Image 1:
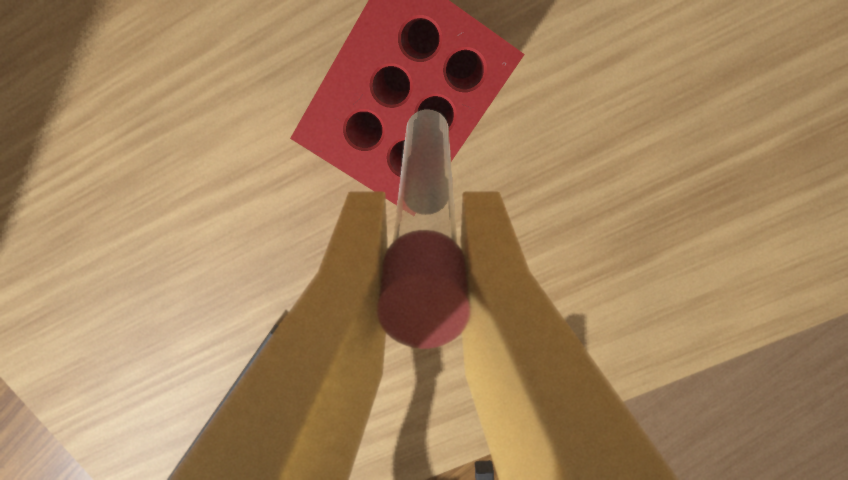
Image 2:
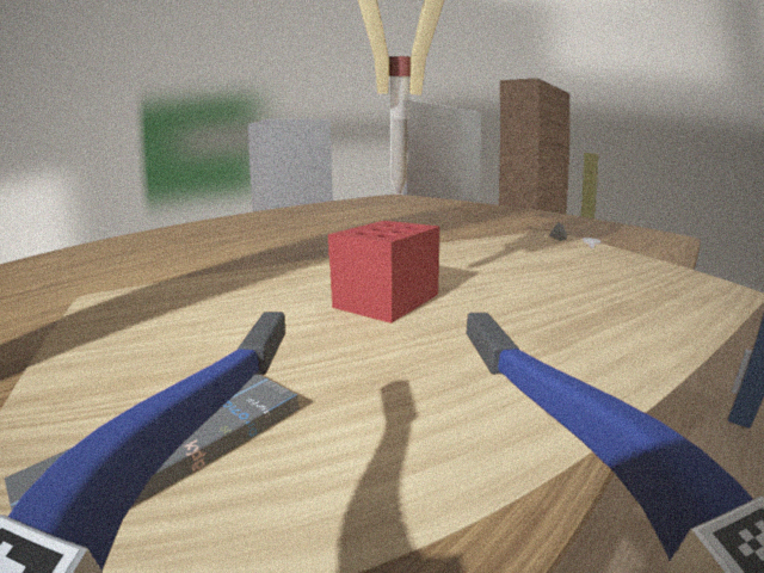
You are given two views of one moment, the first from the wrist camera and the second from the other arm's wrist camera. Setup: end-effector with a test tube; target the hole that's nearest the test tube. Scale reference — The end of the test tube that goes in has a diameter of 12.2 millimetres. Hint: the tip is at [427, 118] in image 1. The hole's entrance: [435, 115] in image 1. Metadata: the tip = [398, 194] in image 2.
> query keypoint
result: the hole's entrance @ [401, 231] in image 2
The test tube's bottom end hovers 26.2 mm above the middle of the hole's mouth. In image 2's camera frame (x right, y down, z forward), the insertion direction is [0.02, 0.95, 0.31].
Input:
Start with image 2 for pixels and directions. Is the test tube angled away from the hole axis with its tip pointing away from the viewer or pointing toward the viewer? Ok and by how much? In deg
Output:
9° away
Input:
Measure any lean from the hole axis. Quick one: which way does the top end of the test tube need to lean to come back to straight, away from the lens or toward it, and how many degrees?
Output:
Away from the lens, 9°
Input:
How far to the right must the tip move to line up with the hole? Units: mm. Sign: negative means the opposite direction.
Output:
2.1
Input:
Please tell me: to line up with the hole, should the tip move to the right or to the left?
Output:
Right
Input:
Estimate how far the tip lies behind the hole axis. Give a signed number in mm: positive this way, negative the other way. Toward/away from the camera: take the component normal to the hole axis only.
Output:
2.9
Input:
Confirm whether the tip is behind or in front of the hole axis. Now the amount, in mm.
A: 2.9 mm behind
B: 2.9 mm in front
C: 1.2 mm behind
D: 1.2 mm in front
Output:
A
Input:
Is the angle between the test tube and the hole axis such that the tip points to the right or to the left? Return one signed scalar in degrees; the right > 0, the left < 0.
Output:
-1
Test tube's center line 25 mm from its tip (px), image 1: [427, 148]
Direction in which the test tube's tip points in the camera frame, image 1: [0.01, -0.50, 0.87]
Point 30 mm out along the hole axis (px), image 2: [401, 189]
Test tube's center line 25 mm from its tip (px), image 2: [399, 159]
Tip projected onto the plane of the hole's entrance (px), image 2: [398, 230]
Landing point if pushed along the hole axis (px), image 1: [429, 106]
